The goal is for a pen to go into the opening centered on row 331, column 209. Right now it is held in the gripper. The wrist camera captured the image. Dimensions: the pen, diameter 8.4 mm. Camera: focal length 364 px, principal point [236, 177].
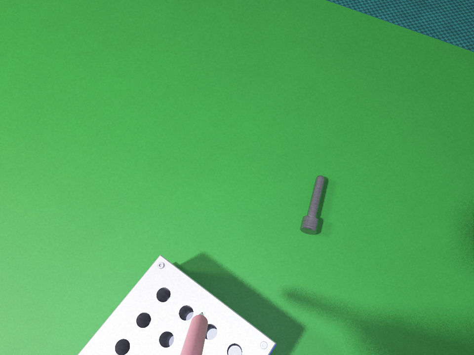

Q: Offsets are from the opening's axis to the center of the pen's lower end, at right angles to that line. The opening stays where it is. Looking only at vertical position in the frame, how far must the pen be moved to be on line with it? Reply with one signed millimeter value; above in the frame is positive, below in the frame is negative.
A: -6 mm

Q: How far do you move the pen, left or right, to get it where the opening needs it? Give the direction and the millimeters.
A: 2 mm right

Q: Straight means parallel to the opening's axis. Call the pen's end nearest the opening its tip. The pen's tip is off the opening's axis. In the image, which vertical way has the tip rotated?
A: Up
